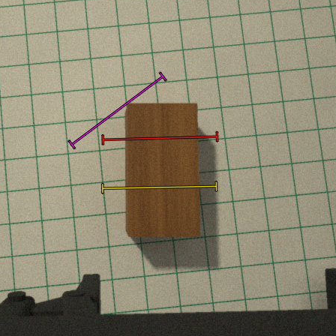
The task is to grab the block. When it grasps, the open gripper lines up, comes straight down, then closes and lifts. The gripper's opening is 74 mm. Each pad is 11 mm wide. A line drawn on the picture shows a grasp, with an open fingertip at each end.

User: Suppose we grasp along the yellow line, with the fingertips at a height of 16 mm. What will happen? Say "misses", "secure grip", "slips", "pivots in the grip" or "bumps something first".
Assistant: secure grip
